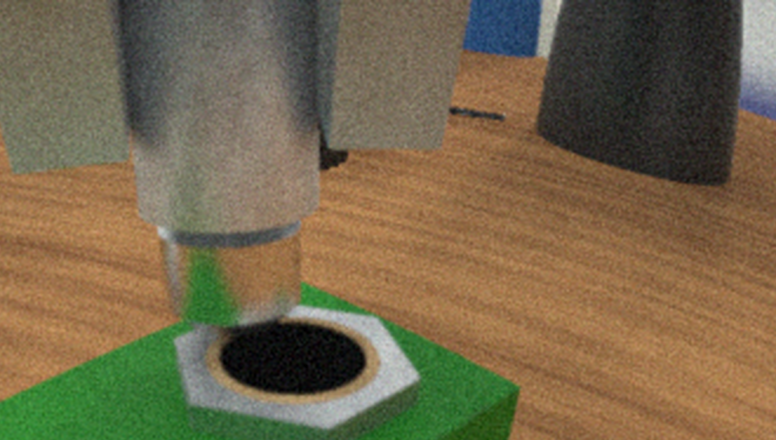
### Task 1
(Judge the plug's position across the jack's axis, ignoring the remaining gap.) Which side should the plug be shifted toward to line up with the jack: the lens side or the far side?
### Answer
the lens side

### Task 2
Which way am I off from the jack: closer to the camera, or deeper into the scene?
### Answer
Deeper into the scene.

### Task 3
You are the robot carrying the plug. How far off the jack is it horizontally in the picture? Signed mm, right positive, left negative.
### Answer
-6.9 mm

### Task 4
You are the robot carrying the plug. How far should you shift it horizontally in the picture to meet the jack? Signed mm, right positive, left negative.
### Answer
+6.9 mm

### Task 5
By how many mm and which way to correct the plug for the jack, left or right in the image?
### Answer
6.9 mm right

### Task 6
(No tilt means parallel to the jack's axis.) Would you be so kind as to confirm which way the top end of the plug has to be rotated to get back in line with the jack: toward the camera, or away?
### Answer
Toward

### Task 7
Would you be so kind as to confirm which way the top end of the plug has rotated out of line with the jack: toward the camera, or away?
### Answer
Away

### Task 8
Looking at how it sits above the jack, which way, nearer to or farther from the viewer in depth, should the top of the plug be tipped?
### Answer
Toward the viewer
